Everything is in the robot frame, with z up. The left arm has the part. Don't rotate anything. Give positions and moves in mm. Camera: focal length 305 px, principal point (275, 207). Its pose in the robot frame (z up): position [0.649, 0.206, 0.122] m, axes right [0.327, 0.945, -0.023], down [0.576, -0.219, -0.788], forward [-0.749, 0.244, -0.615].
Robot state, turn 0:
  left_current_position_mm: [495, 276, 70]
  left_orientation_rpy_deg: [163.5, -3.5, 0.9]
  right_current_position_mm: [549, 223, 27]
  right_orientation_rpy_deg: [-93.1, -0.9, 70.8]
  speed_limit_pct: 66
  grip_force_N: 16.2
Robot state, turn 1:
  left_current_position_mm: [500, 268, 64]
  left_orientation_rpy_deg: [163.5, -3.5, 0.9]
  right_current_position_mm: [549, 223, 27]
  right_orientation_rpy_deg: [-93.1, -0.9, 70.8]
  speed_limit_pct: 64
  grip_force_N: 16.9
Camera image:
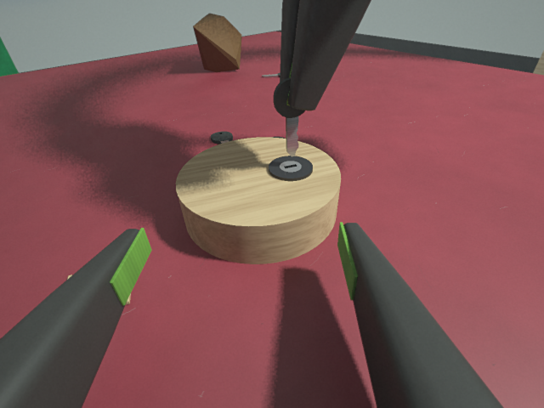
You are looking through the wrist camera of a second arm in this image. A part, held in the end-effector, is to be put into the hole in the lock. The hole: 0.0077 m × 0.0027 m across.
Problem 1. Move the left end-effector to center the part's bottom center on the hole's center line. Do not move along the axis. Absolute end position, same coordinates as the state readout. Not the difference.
[500, 267, 64]
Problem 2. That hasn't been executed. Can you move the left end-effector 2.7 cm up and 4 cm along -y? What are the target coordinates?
[500, 228, 91]
